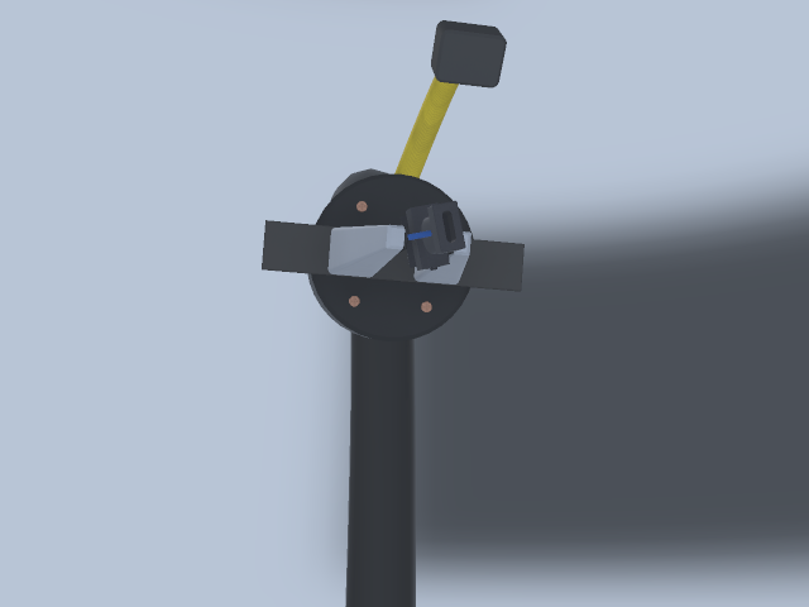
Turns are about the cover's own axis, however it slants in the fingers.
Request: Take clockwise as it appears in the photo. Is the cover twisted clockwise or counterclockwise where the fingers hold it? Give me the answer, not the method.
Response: counterclockwise
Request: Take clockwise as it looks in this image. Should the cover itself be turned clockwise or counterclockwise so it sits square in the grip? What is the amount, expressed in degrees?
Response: 15.7 deg clockwise
